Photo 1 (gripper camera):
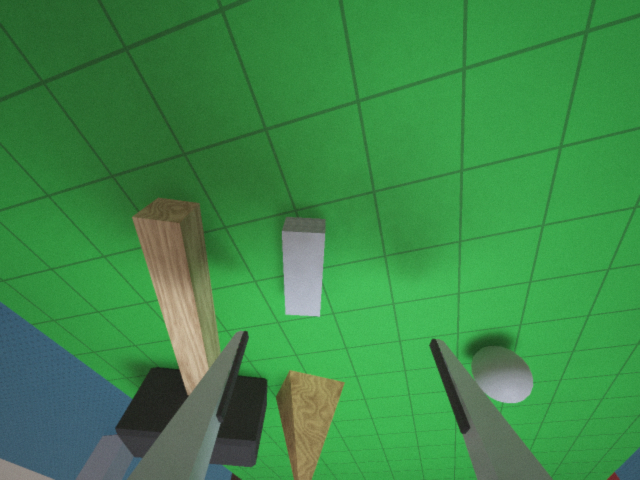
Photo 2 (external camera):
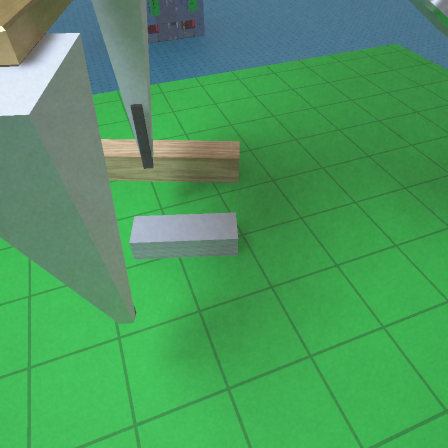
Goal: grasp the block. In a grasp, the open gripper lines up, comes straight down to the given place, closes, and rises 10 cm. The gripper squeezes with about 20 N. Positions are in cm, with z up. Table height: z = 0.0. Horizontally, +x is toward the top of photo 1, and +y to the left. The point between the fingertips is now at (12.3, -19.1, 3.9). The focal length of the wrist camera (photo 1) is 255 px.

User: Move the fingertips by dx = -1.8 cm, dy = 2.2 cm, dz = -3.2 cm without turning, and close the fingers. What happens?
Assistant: The fingers miss it, and close on air.
